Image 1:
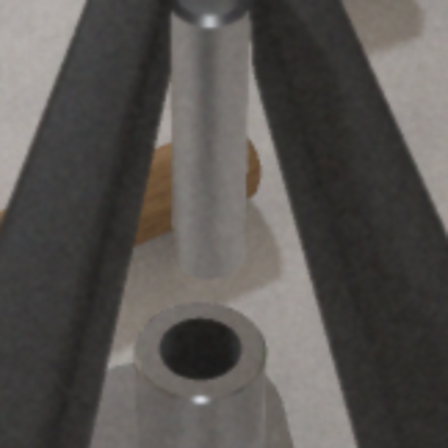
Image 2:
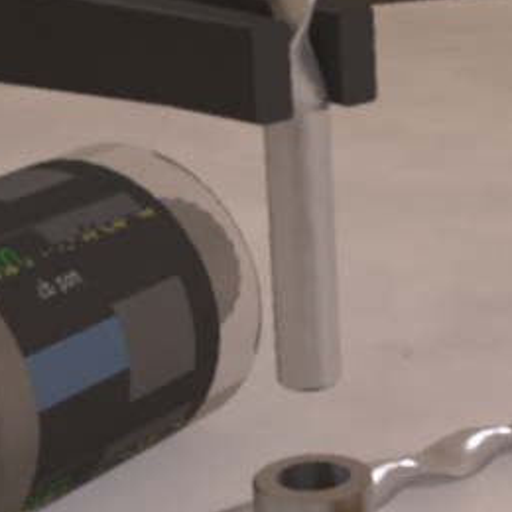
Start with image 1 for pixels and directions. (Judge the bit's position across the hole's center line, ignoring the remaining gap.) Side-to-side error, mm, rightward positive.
1 mm
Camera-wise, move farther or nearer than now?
Nearer
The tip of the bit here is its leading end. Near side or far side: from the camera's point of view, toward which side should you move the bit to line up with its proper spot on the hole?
Near side
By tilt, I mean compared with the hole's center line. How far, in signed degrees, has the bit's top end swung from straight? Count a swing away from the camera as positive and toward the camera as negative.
-2°
